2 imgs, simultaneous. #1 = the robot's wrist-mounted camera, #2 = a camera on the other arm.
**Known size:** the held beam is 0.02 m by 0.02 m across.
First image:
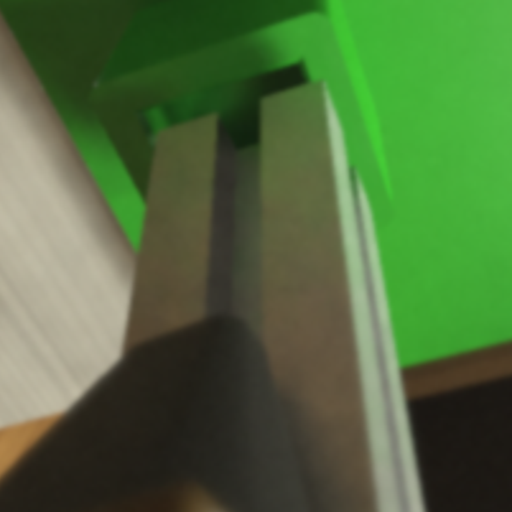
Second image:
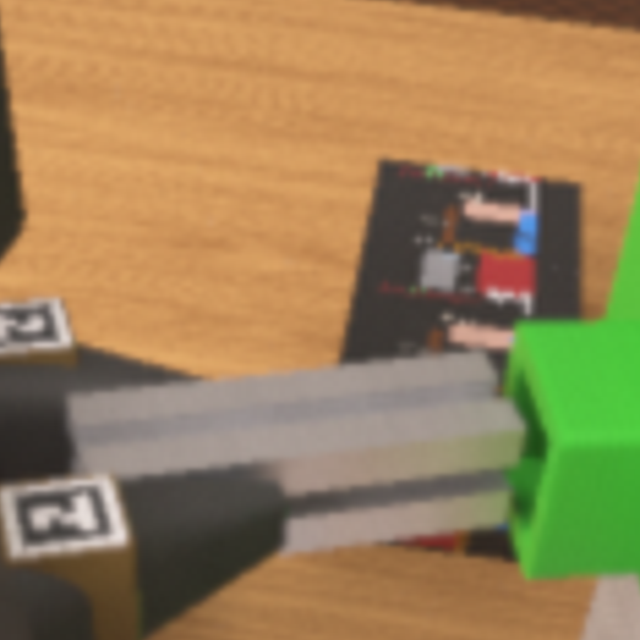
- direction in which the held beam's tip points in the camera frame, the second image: [0.97, -0.14, 0.21]
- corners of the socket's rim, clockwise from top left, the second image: (519, 363), (547, 444), (525, 539), (500, 458)
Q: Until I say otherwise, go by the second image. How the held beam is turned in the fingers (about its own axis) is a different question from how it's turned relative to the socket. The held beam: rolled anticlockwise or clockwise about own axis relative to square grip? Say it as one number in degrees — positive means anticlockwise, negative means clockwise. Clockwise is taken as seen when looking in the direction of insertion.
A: -7.0
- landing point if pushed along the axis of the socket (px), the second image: (525, 436)
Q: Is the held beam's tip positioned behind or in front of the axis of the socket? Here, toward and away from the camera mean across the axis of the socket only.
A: in front
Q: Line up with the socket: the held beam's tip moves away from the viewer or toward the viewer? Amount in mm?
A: 1.8 mm away
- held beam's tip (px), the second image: (493, 437)
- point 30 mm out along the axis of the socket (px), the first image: (231, 309)
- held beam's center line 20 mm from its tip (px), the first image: (272, 289)
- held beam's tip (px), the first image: (269, 172)
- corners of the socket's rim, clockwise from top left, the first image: (142, 114), (298, 64), (349, 202), (207, 244)
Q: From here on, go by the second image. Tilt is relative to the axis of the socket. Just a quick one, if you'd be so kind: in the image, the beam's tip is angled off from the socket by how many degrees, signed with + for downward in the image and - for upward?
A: -4.8°
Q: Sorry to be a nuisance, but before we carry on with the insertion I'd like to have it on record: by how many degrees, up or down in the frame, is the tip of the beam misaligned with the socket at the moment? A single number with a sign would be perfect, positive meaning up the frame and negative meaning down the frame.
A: +4.8°
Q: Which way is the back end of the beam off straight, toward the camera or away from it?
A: Toward the camera, by 6.2°.
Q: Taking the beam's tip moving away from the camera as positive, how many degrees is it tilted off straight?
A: 6.2°
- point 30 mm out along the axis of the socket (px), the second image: (343, 458)
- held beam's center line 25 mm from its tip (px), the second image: (346, 455)
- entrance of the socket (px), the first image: (249, 160)
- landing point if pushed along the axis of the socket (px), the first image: (271, 151)
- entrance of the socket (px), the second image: (522, 451)
